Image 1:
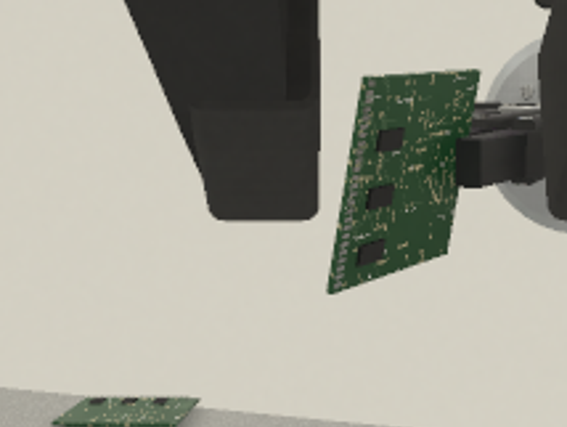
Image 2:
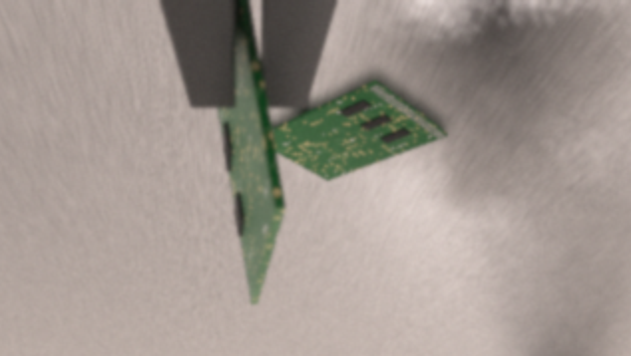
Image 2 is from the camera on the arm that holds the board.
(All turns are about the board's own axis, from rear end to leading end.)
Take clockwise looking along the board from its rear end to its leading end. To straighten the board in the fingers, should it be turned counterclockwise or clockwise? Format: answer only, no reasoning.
Clockwise
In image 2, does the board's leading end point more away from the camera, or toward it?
Away
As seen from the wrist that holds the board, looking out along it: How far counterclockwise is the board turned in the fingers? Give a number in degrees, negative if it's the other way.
10
